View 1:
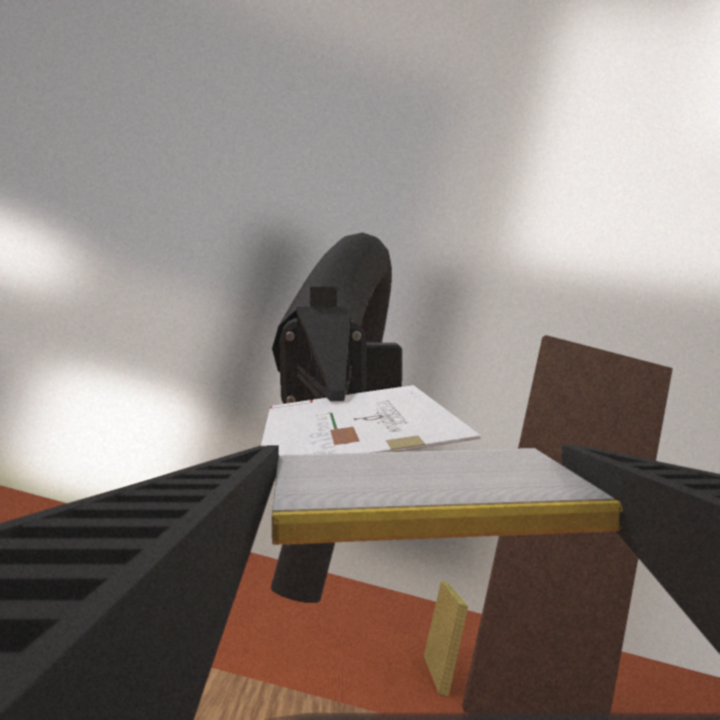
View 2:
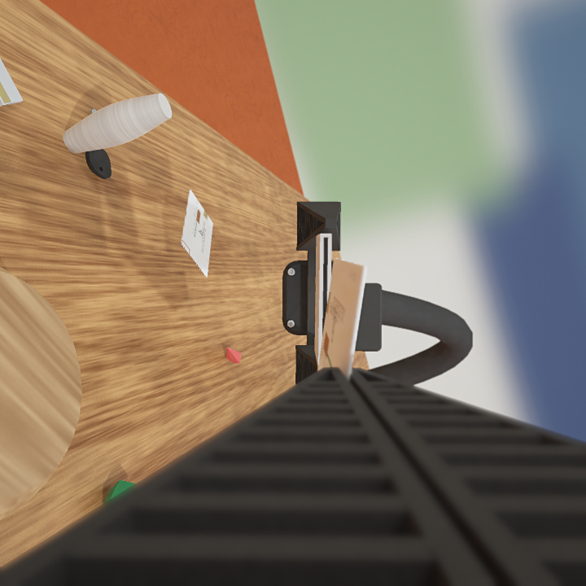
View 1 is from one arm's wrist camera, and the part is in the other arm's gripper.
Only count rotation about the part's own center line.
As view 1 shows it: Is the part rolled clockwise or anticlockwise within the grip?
Anticlockwise

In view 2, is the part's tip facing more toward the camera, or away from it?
Away

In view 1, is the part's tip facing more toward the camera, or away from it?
Toward

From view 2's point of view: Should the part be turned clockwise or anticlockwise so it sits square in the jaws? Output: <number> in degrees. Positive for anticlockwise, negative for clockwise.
+7

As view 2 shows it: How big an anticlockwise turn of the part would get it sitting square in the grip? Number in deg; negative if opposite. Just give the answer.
+7
